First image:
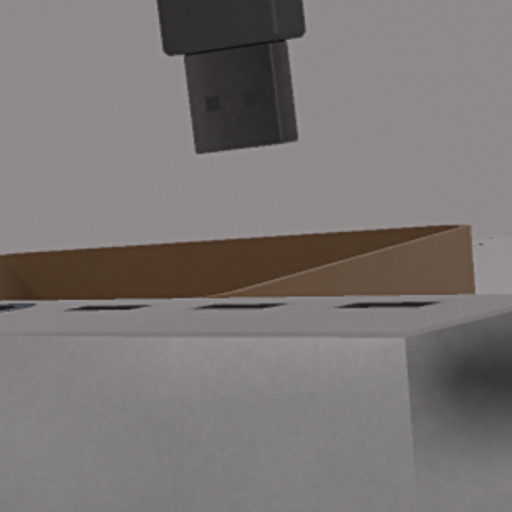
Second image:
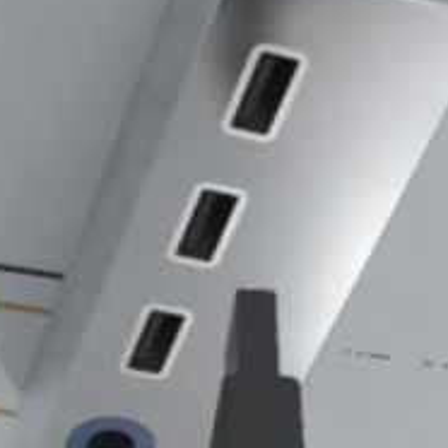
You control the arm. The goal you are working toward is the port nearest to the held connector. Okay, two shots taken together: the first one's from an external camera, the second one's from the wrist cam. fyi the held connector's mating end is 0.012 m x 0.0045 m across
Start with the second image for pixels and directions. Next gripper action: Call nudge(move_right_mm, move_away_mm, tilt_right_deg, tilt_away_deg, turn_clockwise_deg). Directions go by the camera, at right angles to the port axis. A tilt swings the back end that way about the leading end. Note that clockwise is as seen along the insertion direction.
nudge(-5.2, 5.2, -1, -2, 11)
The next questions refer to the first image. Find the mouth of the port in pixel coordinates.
[238, 306]
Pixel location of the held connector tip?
[246, 148]
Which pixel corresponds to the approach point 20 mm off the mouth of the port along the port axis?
[223, 145]
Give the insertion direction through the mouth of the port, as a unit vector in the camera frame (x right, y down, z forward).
[0.10, 0.98, 0.16]
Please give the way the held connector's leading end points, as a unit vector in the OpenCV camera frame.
[0.13, 0.98, 0.16]
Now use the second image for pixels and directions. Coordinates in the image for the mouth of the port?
[206, 225]
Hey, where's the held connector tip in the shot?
[249, 323]
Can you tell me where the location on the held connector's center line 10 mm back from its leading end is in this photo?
[251, 402]
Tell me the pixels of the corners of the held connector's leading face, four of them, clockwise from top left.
[236, 286], [276, 288], [262, 358], [223, 356]
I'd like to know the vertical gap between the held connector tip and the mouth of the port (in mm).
19.6
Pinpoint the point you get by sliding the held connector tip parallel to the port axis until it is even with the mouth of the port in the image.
[247, 195]
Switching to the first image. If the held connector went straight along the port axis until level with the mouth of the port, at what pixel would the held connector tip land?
[260, 310]
